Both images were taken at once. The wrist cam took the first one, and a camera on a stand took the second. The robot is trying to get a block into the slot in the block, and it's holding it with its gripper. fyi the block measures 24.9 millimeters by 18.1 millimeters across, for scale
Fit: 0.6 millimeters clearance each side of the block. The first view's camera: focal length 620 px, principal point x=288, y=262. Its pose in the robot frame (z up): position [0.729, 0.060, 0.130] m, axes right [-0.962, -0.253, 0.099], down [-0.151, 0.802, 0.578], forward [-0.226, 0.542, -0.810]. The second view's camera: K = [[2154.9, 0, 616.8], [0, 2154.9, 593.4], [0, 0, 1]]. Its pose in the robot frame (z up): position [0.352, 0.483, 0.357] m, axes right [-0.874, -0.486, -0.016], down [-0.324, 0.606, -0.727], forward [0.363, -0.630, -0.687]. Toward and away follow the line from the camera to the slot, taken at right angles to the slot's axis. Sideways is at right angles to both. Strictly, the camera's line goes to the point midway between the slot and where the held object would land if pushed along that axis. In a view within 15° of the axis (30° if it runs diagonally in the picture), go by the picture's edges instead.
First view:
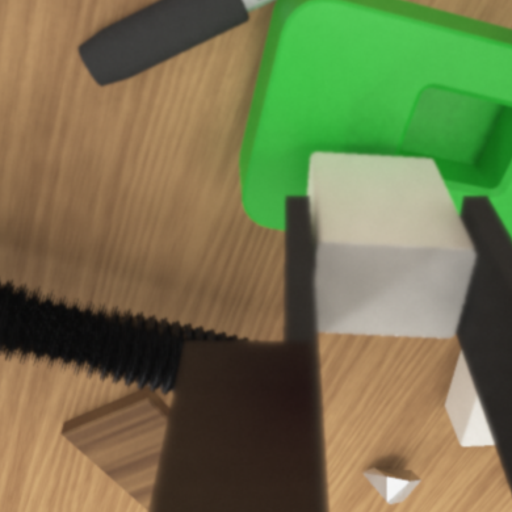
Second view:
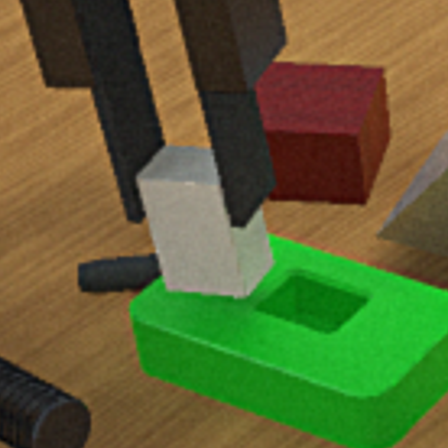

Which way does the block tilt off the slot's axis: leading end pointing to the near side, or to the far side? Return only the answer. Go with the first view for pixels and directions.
Far side

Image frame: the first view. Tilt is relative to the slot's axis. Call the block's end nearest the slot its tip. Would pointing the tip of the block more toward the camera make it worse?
No

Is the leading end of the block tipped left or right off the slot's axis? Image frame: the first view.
Right

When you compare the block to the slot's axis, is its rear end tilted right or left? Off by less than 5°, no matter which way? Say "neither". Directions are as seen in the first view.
neither

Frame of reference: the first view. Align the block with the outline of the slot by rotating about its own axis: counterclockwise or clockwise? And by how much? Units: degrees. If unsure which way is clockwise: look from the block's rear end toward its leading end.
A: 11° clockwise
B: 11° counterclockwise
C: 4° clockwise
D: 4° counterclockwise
A

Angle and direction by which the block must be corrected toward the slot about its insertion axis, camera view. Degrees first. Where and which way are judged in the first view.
11° clockwise

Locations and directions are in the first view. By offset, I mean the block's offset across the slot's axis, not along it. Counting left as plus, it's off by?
22.6 mm

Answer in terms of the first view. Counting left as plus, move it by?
-22.6 mm

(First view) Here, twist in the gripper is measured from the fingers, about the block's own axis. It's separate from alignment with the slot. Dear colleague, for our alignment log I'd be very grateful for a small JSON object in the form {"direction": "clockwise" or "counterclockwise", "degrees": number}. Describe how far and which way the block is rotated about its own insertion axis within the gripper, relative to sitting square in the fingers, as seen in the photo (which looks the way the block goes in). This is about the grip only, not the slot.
{"direction": "clockwise", "degrees": 3}
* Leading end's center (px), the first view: x=367, y=195
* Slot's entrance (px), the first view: x=464, y=144
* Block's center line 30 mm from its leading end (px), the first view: x=386, y=278
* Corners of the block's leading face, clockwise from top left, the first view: x=311, y=151, x=435, y=158, x=419, y=235, x=304, y=229
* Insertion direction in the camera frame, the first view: [-0.10, -0.58, 0.81]
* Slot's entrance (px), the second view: x=311, y=300
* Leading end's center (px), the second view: x=220, y=276
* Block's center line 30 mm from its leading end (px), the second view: x=195, y=178
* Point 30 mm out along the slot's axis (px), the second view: x=298, y=207
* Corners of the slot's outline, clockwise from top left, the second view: x=251, y=305, x=292, y=269, x=370, y=294, x=330, y=332
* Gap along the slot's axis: 8.8 mm
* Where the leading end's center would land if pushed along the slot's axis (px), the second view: x=225, y=302
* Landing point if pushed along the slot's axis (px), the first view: x=359, y=175
